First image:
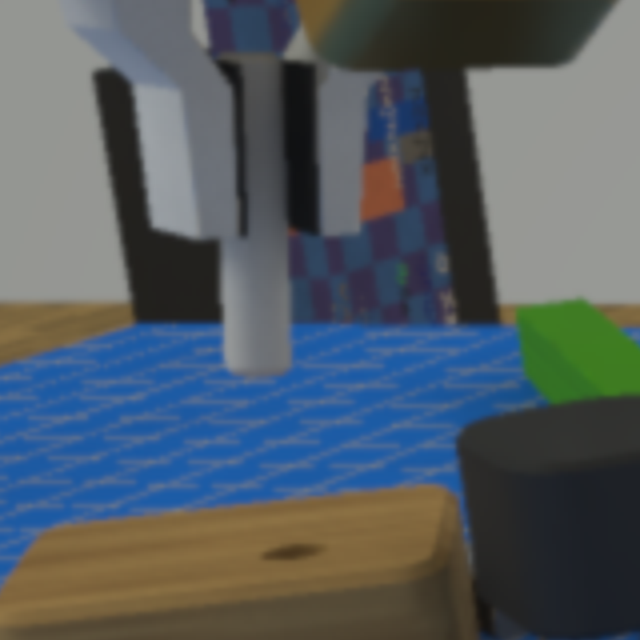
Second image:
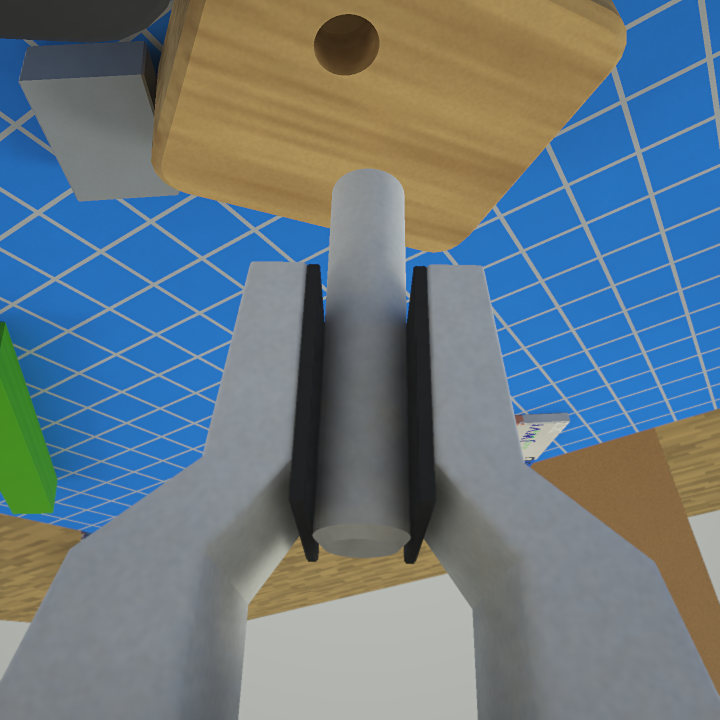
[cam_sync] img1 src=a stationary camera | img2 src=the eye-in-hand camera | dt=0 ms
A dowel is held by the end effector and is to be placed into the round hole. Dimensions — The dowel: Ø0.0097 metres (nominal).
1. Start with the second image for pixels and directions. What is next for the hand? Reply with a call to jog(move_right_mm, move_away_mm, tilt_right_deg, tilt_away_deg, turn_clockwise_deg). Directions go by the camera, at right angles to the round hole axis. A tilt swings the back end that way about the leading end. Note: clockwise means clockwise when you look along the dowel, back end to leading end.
jog(0.2, -2.9, 7, 1, 0)
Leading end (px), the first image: (258, 374)
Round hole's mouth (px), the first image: (294, 551)
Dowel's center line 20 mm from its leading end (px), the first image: (254, 242)
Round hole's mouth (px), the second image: (346, 46)
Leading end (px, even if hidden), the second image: (368, 189)
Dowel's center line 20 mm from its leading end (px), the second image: (365, 311)
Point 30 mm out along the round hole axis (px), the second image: (369, 187)
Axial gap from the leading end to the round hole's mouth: 28 mm
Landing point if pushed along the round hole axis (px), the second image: (348, 62)
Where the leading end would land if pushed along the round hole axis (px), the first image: (286, 548)
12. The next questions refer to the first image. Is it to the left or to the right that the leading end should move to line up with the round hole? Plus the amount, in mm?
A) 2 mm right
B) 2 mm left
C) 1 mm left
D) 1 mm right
D
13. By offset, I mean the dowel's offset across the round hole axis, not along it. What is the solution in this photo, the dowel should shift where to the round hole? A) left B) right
B
